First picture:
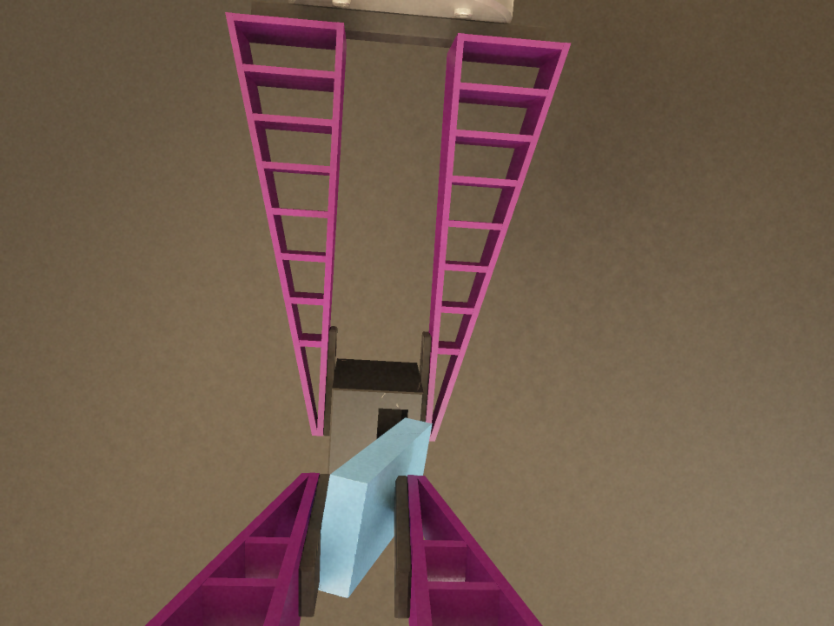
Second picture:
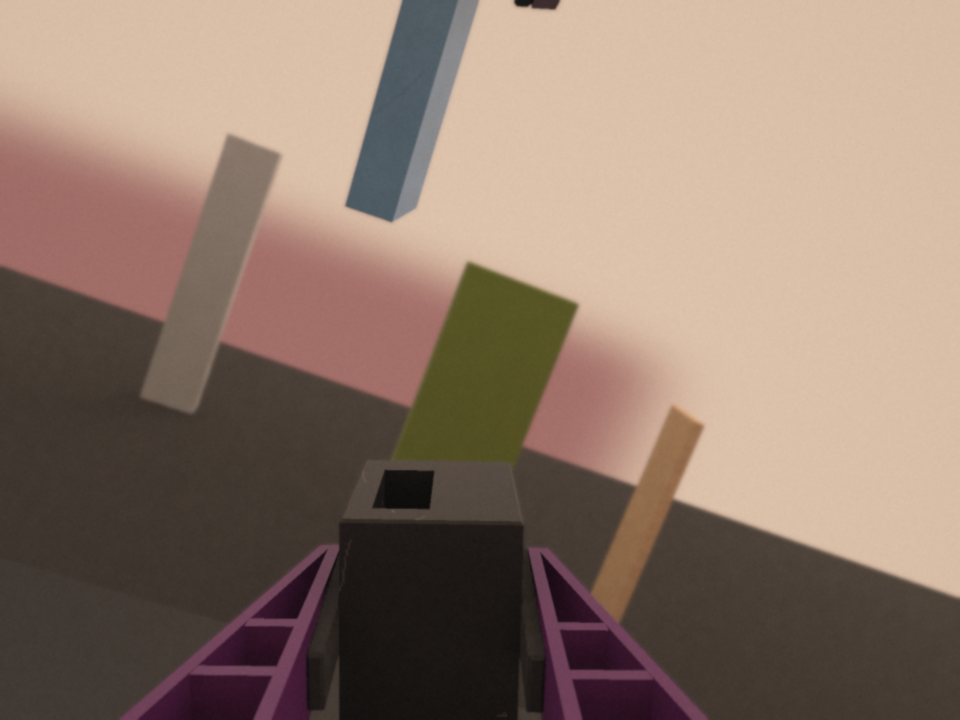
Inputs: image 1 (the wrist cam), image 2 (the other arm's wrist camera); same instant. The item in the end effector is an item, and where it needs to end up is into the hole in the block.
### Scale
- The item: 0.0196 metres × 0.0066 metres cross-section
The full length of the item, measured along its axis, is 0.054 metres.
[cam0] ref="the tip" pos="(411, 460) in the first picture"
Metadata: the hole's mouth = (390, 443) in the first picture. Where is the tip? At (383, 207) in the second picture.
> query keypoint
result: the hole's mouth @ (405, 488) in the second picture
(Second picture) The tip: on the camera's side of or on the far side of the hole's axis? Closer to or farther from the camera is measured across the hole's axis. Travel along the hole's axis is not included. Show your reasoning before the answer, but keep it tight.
The second picture: tip at (383, 207), hole at (405, 488)
The first picture: tip at (411, 460), hole at (390, 443)
Let g be the gap along the axis, d the offset away from the second picture's camera, and s the offset to the right in the second picture
s ≈ -3.8 mm
In the second picture it looks 39.0 mm out along the axis: 0.96 g + 0.29 d = 39.0
In the first picture it looks 4.4 mm out along the axis: 0.38 g + 0.92 d - 0.05 s = 4.4
Solving: g = 44.8 mm, d = -13.9 mm
Answer: camera's side

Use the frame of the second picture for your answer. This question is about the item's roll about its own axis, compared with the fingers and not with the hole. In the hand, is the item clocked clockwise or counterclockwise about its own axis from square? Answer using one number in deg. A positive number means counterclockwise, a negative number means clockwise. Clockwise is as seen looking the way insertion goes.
-8

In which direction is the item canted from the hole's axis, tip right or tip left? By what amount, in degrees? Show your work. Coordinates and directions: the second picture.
Tip at (383, 207)
20 mm back along its center line: (424, 65)
If it were straight, that would be at (384, 60)
The difference has a component of 40.5 px right
At about 7.39 px/mm, that's 40.5 / 7.39 = 5.5 mm
Its back end leans asin(5.5 / 20) = 16° that way, so its tip points left
Answer: left, 16°

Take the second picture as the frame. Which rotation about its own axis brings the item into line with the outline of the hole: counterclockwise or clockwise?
counterclockwise

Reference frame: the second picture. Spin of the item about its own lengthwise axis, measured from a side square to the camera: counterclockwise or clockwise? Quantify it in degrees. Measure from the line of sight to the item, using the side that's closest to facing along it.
clockwise, 9°

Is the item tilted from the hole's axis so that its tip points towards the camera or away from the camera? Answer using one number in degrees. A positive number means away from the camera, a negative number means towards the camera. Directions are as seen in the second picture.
11

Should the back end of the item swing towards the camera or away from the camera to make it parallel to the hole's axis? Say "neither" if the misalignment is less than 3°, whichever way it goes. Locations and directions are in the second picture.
away
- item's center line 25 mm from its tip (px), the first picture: (384, 489)
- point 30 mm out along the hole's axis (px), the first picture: (394, 488)
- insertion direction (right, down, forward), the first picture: [-0.06, -0.22, 0.97]
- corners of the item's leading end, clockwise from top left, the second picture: (344, 206), (375, 194), (416, 208), (392, 223)
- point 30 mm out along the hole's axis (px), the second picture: (407, 306)
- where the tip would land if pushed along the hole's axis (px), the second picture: (381, 515)
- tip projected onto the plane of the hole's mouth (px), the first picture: (403, 398)
